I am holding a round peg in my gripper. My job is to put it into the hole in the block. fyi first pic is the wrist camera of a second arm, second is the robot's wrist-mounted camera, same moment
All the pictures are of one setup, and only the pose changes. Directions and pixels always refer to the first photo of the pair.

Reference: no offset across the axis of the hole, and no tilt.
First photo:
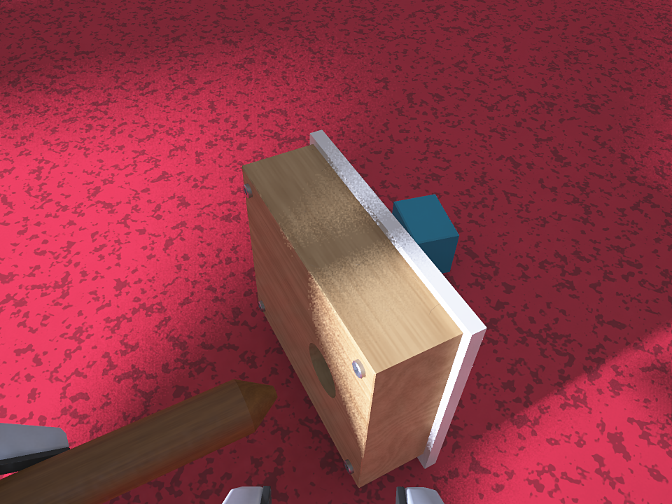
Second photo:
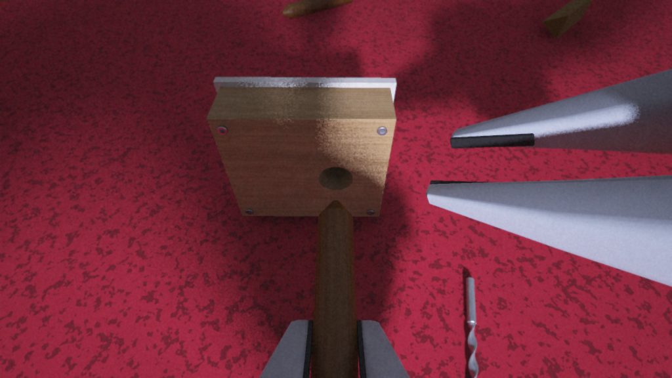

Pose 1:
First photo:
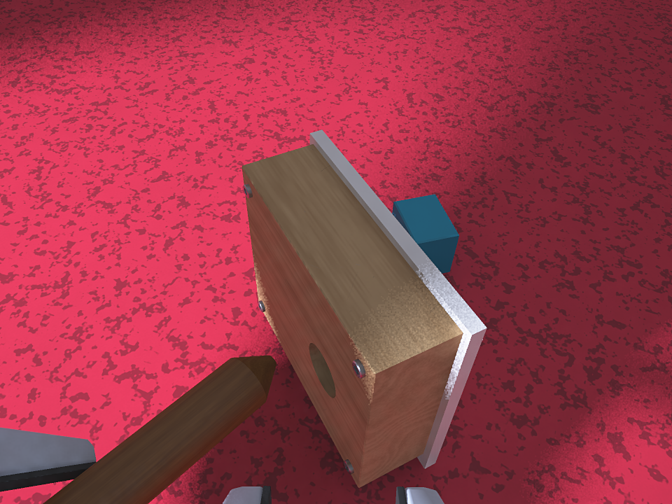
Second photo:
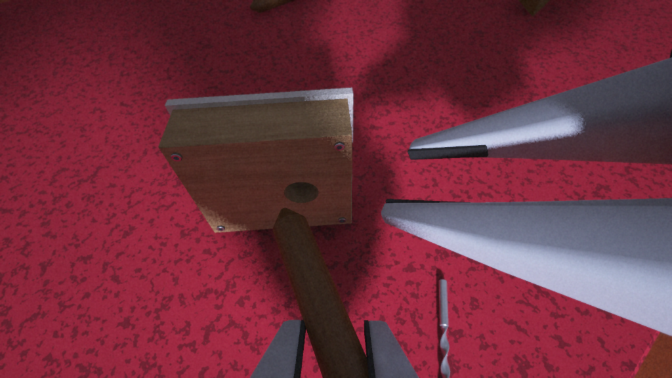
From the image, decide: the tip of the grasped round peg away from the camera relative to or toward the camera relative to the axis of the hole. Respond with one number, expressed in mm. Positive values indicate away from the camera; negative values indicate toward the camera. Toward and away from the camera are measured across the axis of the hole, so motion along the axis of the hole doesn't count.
0
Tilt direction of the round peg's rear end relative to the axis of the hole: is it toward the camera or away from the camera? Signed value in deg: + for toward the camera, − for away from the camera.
12.1
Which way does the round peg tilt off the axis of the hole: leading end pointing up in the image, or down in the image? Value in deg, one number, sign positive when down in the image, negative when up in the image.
-15.4
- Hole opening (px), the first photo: [322, 370]
